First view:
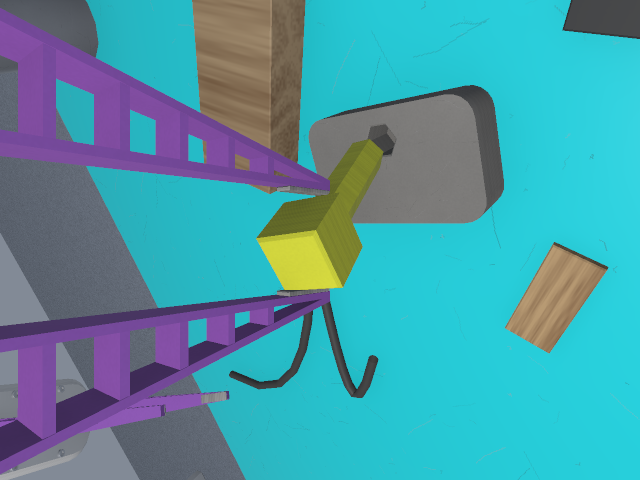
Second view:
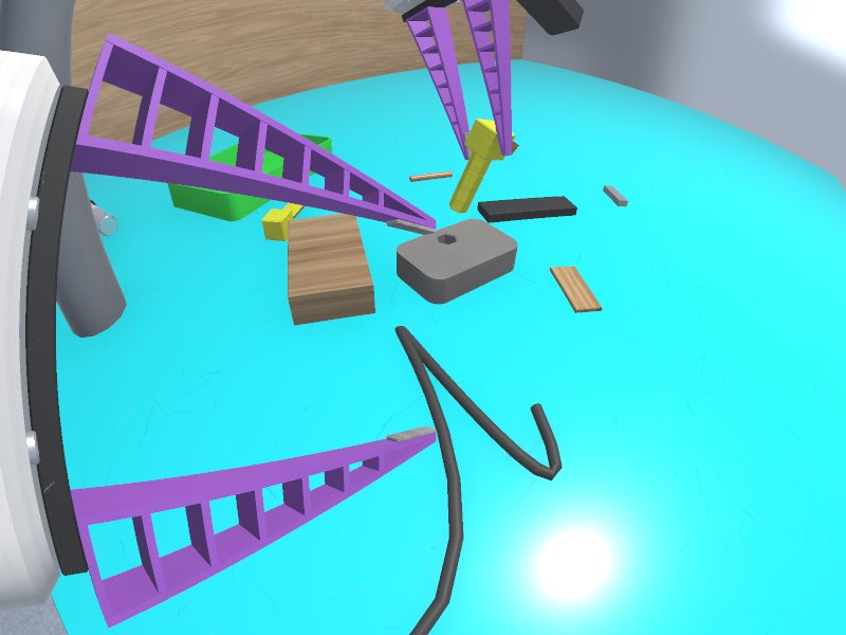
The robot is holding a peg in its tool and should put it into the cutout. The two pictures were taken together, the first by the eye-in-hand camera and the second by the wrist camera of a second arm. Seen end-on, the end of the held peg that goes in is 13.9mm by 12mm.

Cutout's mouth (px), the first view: [380, 141]
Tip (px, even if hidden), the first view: [366, 154]
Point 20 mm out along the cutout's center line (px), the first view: [353, 153]
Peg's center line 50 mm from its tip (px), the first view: [319, 231]
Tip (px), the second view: [457, 208]
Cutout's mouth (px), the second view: [446, 238]
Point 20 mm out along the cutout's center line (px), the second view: [448, 214]
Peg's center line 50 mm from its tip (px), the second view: [486, 147]
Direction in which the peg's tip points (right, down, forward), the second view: [-0.34, 0.65, 0.68]
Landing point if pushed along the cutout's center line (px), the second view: [455, 235]
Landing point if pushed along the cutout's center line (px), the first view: [396, 139]
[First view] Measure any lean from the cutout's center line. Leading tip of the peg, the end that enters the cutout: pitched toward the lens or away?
Away
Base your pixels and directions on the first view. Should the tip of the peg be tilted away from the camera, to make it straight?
No
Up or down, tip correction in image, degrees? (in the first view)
Down 16°
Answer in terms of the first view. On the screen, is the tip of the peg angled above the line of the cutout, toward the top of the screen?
Yes
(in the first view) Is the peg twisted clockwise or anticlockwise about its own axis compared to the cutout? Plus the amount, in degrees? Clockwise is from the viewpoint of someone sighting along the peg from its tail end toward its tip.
Anticlockwise, 1°
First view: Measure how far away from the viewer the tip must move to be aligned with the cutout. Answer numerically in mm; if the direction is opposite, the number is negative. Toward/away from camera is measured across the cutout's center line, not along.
7.4
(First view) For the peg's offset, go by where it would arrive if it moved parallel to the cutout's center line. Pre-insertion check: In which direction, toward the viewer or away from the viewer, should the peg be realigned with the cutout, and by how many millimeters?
Away from the viewer, 7.4 mm
